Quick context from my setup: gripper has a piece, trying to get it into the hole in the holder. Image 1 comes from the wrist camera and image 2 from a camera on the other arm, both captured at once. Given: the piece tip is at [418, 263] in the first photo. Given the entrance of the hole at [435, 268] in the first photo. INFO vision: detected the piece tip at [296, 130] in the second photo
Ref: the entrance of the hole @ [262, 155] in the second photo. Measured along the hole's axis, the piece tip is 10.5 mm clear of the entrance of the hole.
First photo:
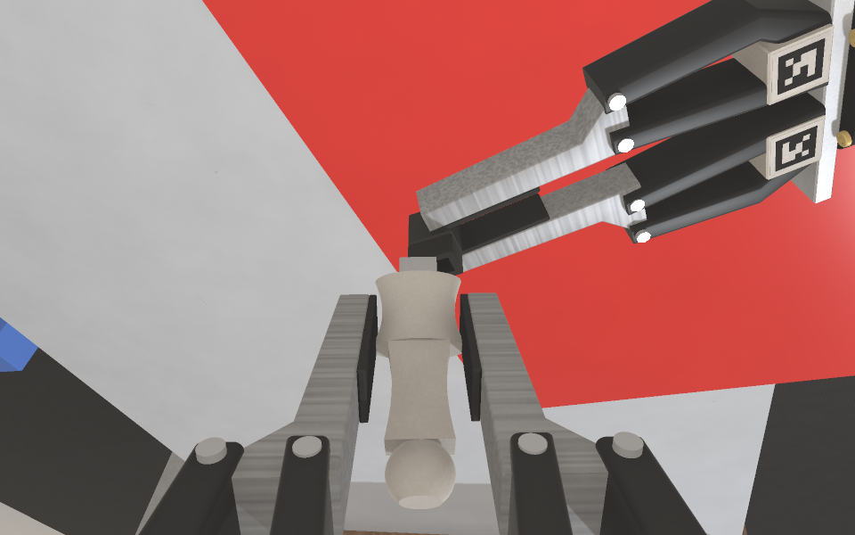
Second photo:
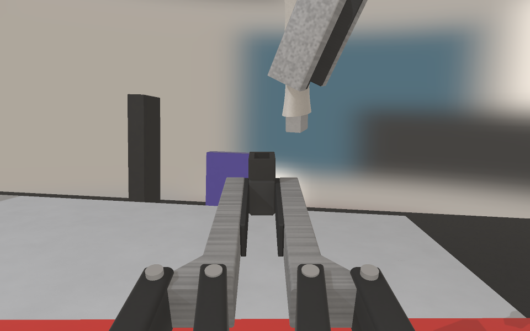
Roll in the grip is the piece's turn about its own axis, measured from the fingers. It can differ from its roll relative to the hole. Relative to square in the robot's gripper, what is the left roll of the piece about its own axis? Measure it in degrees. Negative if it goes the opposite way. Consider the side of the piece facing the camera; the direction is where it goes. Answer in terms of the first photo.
0
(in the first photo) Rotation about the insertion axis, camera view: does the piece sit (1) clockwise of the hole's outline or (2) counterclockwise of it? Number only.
1
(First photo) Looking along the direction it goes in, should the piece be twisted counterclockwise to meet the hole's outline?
Yes.
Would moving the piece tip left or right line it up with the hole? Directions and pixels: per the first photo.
right
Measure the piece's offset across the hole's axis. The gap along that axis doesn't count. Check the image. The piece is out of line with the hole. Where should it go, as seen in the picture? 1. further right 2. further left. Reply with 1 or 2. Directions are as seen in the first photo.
1
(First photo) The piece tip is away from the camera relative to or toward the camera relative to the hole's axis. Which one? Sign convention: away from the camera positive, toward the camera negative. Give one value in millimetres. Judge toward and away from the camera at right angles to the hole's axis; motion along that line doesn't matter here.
-13
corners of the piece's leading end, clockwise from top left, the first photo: [400, 257], [435, 256], [435, 270], [401, 271]
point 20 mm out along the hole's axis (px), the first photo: [436, 318]
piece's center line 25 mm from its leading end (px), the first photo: [418, 334]
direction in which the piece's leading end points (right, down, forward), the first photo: [-0.01, -0.73, 0.68]
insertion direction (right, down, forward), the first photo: [0.00, -0.73, 0.69]
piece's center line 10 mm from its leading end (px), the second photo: [297, 105]
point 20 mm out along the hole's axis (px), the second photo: [262, 106]
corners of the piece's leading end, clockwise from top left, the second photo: [286, 132], [293, 128], [307, 128], [300, 132]
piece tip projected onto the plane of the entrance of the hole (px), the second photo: [296, 155]
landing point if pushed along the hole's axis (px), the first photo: [418, 238]
